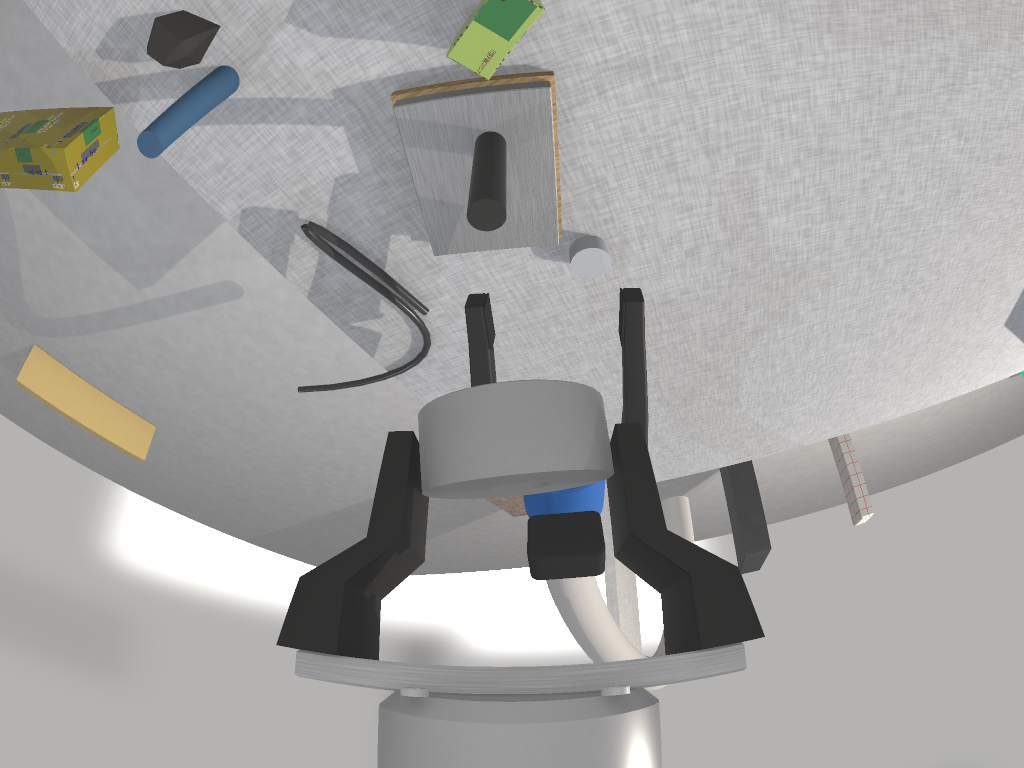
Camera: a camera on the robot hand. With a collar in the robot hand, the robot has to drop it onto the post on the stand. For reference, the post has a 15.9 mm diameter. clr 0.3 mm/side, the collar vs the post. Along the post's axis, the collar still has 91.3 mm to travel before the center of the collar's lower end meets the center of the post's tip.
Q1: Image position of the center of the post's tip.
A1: (486, 215)
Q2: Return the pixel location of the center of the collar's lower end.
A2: (510, 411)
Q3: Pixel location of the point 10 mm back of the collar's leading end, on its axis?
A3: (514, 449)
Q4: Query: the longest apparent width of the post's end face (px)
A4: 40
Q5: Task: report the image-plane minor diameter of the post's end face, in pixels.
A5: 32
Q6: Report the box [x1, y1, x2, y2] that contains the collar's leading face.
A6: [418, 379, 602, 433]
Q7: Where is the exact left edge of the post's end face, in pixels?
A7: (466, 215)
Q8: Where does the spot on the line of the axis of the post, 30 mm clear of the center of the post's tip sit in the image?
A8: (484, 264)
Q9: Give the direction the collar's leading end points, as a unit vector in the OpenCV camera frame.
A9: [-0.10, -0.94, 0.33]
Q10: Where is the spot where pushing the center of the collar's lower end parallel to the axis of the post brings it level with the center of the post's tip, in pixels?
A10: (508, 208)
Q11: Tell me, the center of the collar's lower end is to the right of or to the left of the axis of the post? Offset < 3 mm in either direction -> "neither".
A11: Right
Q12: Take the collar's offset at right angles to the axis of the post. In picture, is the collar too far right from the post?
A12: Yes
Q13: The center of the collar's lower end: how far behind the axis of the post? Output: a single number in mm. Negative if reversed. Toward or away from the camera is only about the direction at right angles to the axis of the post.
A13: -3.8
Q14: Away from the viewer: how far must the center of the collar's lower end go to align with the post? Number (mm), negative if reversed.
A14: 3.8
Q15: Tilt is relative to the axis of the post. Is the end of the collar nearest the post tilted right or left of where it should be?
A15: left
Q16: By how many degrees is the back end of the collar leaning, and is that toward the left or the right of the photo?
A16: 6°, toward the right.
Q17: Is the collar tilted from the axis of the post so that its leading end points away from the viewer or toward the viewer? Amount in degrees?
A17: 15° toward
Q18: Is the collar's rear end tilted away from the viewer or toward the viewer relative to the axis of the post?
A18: Away
